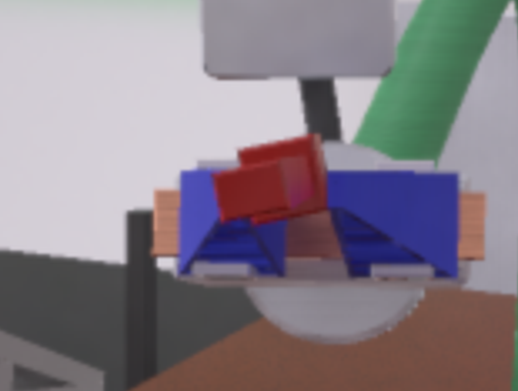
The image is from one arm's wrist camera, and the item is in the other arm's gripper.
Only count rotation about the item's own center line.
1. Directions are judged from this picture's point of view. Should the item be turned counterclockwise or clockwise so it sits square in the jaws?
clockwise

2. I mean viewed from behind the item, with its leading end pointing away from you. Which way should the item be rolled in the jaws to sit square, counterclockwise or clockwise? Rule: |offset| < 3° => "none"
counterclockwise
